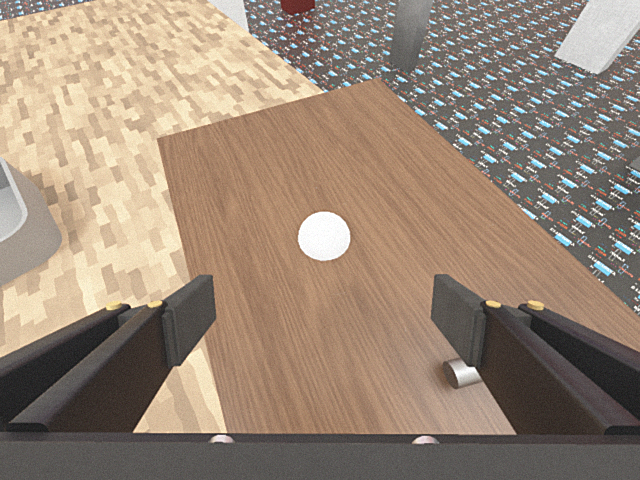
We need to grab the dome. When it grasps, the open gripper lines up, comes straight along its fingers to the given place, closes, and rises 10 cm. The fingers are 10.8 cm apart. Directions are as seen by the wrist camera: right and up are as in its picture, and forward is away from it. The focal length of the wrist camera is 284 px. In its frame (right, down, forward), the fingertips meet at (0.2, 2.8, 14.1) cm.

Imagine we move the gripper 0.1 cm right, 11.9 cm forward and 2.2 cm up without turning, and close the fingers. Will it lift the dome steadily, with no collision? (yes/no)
no

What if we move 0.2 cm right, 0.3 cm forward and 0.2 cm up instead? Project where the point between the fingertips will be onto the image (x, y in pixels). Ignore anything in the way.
(327, 292)

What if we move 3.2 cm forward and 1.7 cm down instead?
(322, 315)

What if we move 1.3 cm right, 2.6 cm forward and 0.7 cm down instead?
(344, 299)

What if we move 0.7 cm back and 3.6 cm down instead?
(323, 375)
